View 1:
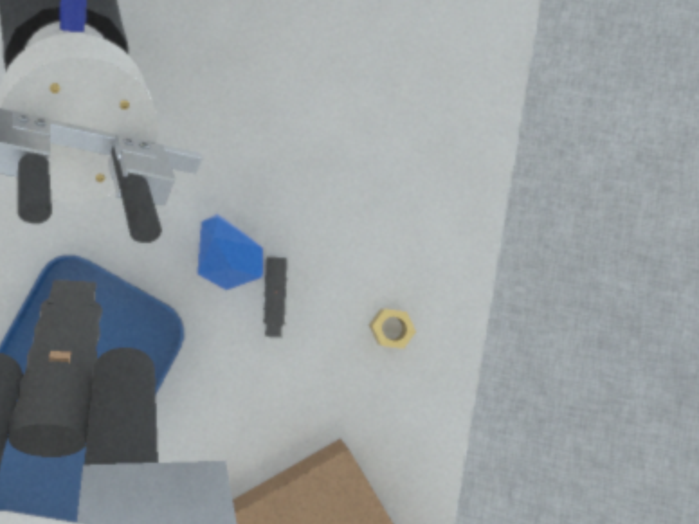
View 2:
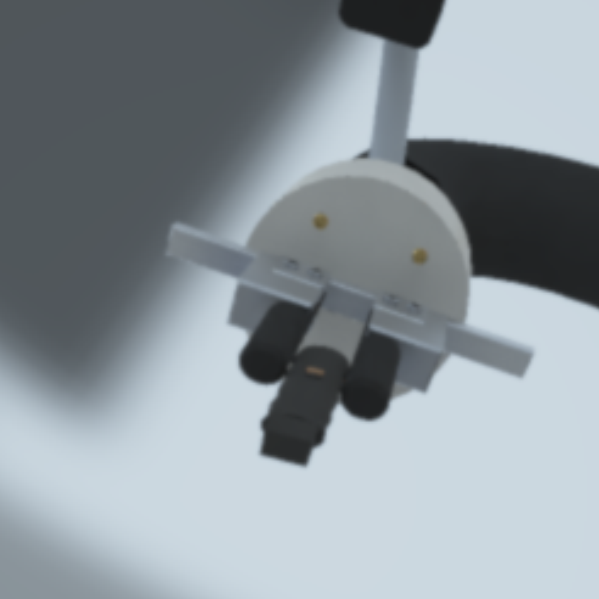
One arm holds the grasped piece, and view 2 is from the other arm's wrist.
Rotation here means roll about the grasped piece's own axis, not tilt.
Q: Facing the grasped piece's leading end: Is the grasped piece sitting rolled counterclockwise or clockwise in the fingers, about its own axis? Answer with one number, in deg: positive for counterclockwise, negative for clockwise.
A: 5.7
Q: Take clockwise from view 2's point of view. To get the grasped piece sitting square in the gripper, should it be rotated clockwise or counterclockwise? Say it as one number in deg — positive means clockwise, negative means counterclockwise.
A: 5.7
